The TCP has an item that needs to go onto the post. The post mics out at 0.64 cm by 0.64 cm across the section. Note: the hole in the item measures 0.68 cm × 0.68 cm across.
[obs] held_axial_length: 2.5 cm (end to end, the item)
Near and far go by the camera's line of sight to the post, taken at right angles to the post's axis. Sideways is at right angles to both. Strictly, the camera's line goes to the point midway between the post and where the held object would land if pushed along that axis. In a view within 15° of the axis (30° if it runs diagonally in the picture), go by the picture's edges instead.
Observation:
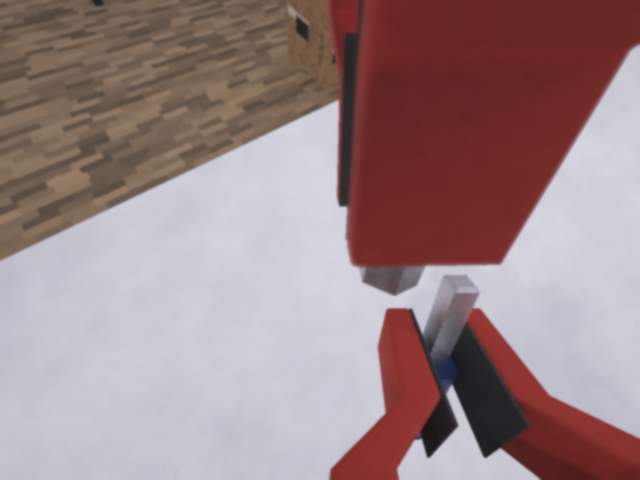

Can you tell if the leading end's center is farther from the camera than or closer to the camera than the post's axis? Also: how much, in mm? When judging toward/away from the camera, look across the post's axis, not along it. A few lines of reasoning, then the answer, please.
Leading end at (385, 274), post at (462, 280)
Gap along the axis ≈ 3.4 mm
Pushed straight on, it lands at (383, 285)
Its miss has a component of 28.4 px closer to the camera
Scale that way ≈ 2.54 px/mm
Offset = 28.4 / 2.54 = 11.2 mm
=> Closer, 11.2 mm

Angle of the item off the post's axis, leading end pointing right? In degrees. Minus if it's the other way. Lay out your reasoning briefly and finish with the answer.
Leading end at (385, 274)
10 mm back along its center line: (397, 237)
If it were straight, that would be at (392, 237)
The difference has a component of 5.0 px right
At about 4.94 px/mm, that's 5.0 / 4.94 = 1.0 mm
Its tail end leans asin(1.0 / 10) = 6° that way, so its leading end points left
=> -6

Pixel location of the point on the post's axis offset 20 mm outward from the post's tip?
(493, 204)

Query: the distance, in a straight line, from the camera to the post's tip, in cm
6.6 cm

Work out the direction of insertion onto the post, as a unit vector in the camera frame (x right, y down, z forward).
[0.00, 0.86, 0.52]

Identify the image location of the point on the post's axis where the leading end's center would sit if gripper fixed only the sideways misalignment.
(466, 270)

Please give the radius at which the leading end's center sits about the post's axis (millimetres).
19.7 mm
